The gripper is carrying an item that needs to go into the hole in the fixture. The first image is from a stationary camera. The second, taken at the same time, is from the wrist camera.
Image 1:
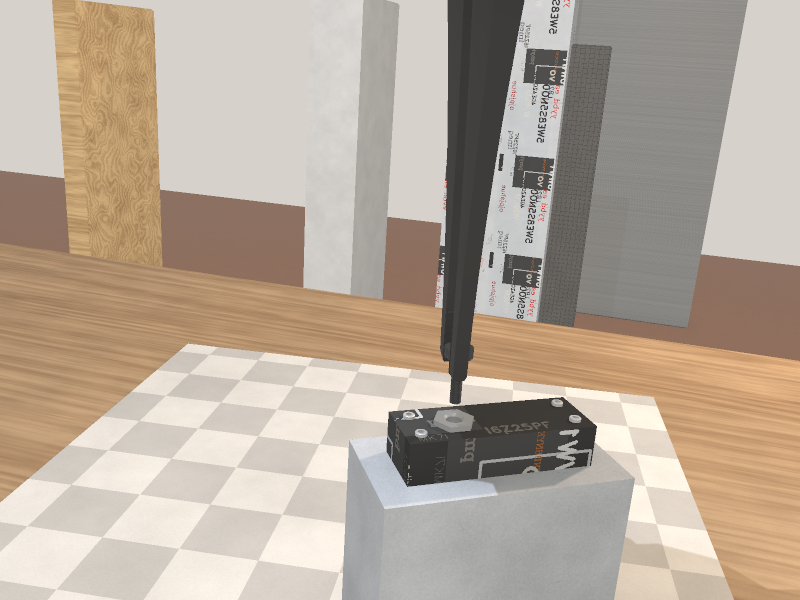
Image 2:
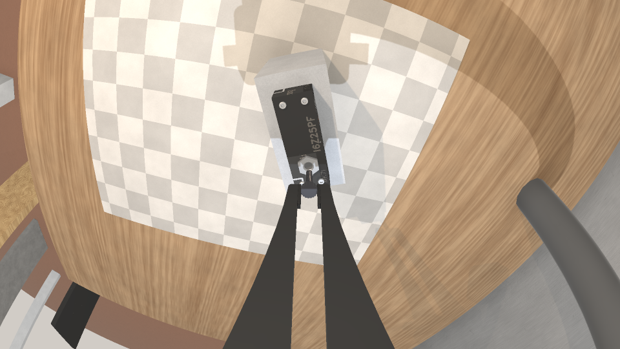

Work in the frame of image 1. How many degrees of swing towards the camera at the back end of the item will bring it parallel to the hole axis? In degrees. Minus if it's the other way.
0
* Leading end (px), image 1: x=455, y=402
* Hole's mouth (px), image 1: x=453, y=418
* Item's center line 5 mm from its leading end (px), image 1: x=456, y=388
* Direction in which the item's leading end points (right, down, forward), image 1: [-0.05, 0.95, 0.30]
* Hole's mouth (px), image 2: x=308, y=166
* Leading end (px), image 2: x=309, y=172
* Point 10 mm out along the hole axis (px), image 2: x=308, y=175
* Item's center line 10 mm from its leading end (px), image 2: x=309, y=181
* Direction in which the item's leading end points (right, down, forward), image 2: [0.00, -0.56, 0.83]
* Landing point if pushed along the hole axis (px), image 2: x=309, y=167
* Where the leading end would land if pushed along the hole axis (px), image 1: x=453, y=418

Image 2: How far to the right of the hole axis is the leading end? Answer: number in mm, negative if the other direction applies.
0.5

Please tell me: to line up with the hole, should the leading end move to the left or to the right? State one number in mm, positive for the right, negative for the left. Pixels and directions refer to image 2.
-0.5
